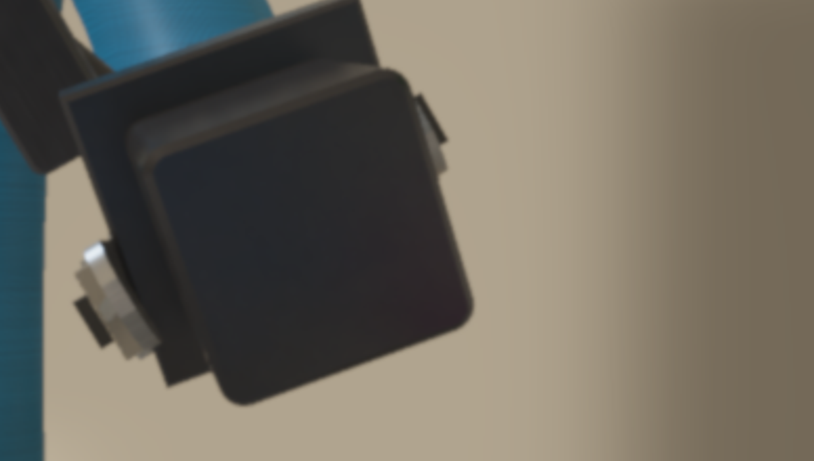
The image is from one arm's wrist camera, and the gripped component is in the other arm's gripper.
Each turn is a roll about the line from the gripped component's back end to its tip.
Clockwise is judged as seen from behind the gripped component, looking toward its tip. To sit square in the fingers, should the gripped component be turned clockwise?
Yes

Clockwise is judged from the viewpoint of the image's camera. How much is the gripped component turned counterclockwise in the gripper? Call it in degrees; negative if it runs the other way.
-12

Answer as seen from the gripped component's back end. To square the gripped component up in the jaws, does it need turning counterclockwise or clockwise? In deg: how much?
Clockwise, 12°
